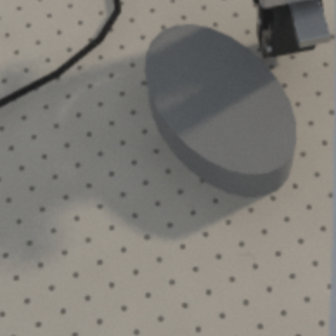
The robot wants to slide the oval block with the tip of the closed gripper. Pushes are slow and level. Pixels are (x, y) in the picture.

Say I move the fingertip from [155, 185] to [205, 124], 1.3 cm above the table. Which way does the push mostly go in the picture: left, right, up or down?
up

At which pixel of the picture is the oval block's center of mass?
[219, 109]

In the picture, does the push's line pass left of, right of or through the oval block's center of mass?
Through it

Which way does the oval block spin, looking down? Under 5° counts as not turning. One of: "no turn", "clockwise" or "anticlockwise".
no turn
